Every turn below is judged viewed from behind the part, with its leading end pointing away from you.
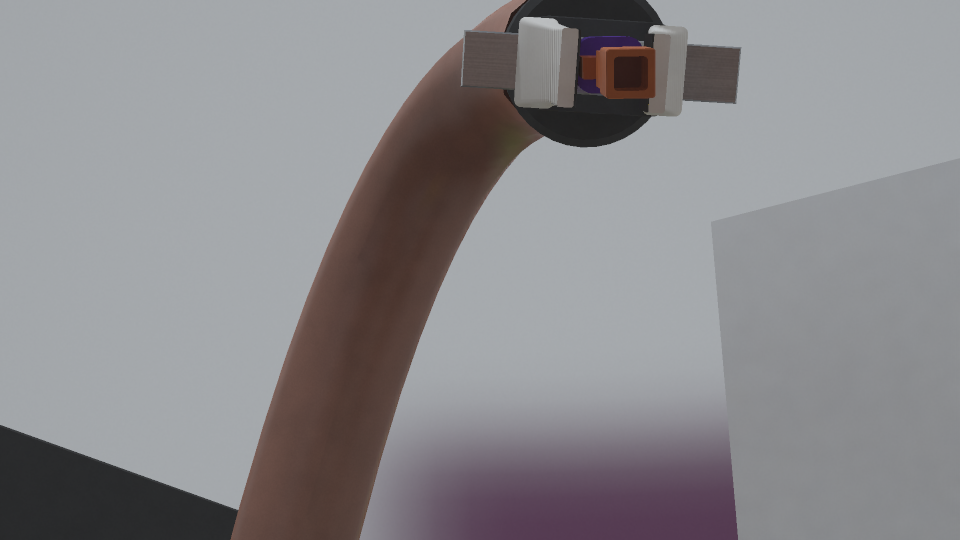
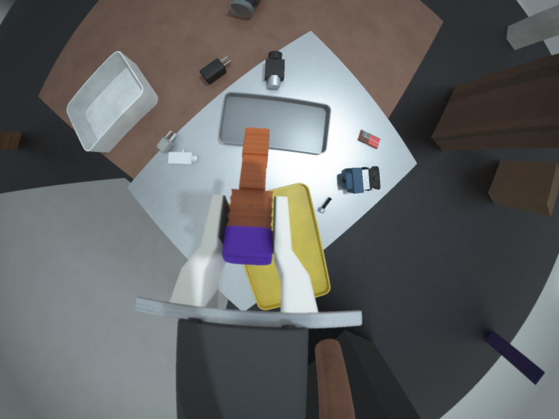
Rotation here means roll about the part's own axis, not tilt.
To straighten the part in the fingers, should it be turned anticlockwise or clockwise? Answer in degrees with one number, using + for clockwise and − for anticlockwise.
-5
